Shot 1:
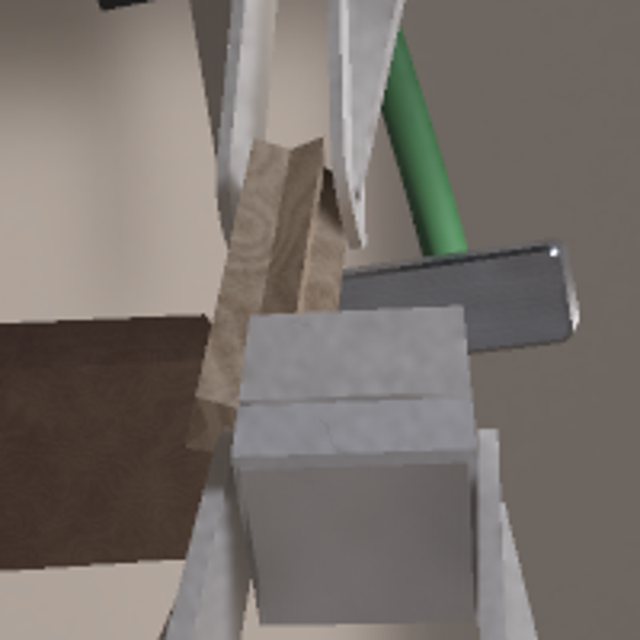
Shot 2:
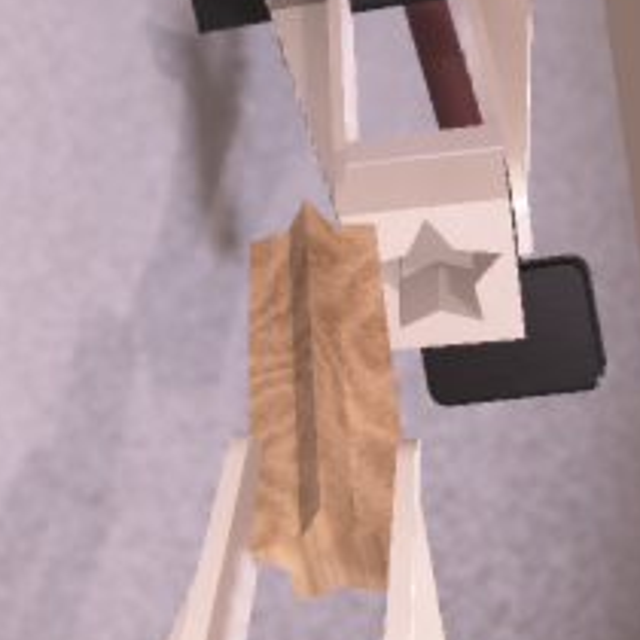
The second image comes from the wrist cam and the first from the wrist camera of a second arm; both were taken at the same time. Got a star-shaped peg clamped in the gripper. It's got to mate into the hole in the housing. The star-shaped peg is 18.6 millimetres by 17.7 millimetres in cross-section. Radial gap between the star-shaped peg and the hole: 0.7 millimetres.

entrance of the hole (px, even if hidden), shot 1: (363, 394)
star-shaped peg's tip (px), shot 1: (248, 435)
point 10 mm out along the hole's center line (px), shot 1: (363, 341)
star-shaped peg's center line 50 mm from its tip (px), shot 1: (293, 183)
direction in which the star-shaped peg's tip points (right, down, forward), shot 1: [-0.12, 0.65, -0.75]
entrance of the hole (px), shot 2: (434, 278)
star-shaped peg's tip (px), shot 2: (315, 248)
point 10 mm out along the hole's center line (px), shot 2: (435, 318)
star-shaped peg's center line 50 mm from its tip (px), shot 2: (333, 541)
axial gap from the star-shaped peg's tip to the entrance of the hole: 0.63 cm
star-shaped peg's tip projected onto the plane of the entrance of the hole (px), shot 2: (318, 225)
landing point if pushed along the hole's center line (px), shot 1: (244, 469)
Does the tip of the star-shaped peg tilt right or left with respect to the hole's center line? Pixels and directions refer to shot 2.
left
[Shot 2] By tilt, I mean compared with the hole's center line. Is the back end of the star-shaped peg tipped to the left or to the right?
right
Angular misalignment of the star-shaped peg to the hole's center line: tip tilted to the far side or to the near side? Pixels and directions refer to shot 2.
near side
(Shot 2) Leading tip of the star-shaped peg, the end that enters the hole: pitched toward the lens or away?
Toward the lens
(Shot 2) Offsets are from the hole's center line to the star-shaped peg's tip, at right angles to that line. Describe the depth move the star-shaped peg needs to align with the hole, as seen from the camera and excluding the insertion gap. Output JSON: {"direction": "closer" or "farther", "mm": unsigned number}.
{"direction": "farther", "mm": 8.8}
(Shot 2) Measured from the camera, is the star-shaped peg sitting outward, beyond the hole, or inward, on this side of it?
Inward
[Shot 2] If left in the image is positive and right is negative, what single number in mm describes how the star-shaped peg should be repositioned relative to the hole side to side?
-18.0 mm
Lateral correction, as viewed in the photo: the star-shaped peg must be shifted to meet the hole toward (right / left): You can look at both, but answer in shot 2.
Right
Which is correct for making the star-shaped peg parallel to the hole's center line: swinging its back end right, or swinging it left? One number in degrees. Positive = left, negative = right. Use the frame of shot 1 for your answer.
3
